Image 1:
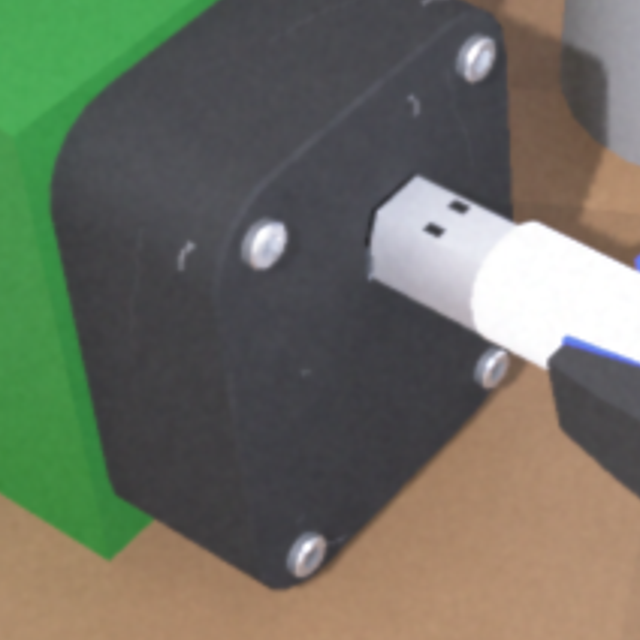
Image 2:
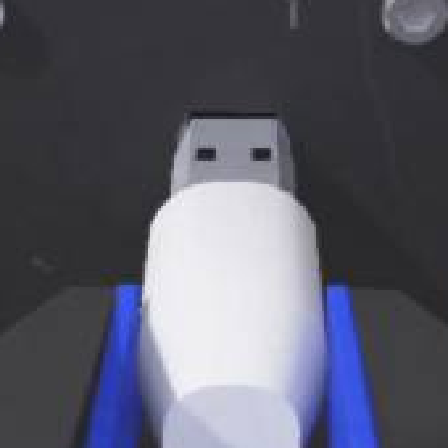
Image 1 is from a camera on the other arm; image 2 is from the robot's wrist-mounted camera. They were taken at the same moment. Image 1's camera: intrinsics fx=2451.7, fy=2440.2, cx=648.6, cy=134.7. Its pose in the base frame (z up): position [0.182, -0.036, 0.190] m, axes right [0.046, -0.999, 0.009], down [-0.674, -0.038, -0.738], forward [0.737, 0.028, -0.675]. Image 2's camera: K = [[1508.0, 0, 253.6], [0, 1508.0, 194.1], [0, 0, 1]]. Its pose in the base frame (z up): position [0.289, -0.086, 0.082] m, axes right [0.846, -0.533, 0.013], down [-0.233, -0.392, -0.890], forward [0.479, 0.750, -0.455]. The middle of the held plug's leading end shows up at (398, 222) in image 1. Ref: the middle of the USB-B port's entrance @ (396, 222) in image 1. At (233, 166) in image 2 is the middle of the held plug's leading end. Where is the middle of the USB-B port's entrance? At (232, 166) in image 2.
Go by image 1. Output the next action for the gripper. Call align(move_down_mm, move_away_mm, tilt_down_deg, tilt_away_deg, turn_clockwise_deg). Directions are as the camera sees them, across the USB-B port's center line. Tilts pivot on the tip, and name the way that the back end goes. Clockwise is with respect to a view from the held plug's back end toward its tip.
align(0.1, 0.0, 0, 0, 0)
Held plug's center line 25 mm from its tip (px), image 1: (629, 340)
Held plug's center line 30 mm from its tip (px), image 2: (231, 429)
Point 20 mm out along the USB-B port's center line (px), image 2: (230, 322)
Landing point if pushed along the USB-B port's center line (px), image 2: (233, 165)
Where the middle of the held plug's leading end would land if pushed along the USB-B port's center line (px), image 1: (396, 221)
